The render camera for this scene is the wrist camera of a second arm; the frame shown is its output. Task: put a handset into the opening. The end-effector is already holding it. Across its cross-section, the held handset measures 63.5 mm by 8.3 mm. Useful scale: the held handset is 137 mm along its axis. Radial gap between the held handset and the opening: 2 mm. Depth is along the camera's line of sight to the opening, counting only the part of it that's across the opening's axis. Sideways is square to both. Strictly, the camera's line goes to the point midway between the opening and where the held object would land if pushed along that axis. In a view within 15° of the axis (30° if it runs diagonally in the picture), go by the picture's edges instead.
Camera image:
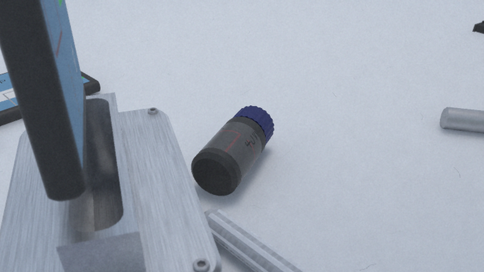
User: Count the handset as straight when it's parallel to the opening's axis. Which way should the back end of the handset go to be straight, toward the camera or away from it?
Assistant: Toward the camera, by 4°.
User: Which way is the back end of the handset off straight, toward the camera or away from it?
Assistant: Away from the camera, by 4°.
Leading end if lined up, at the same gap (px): (89, 135)
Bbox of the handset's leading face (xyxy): [53, 97, 83, 201]
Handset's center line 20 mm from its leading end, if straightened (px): (52, 66)
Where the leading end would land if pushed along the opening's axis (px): (75, 152)
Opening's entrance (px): (92, 150)
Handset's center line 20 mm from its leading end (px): (52, 64)
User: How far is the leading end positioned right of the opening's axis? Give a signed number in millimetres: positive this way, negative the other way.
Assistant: -4.7
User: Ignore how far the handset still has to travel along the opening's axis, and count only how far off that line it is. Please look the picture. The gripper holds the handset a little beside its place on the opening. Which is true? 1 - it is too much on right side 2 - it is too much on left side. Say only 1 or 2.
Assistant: 2
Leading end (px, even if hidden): (71, 137)
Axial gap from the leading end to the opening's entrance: 4.9 mm
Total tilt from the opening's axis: 4 degrees
